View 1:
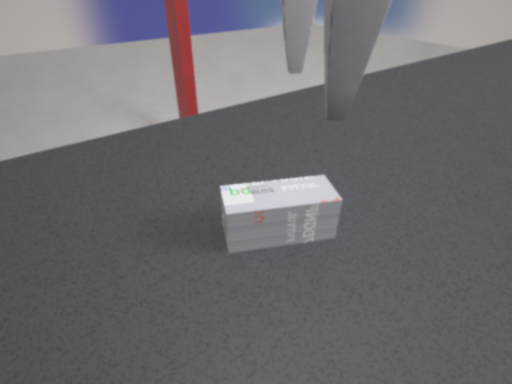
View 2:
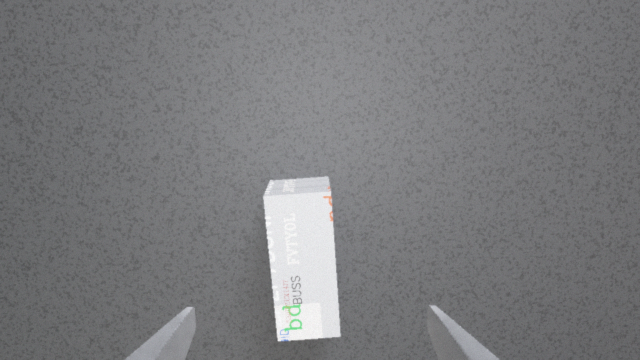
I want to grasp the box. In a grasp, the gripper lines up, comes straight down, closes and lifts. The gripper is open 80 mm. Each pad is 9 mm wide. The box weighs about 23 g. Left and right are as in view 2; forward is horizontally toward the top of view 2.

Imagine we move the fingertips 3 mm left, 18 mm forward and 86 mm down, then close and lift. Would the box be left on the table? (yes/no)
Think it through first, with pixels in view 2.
Open fingertips: (228, 199) and (381, 199)
Their height above the table: 20 mm
Way in: clear.
The fingers overlap it by 14 mm from their tips.
Width at the pads: 32 mm
Once gripped, the pads press on it head-on.
Weight: about 23 g
Center of mass: (304, 256), 33 mm horizontally from the middle of where it's gripped
The pads can hold that.
Answer: no

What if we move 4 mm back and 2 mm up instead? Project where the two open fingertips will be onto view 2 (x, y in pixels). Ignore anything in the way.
(194, 331) and (427, 329)

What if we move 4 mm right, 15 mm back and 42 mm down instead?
(230, 297) and (410, 296)
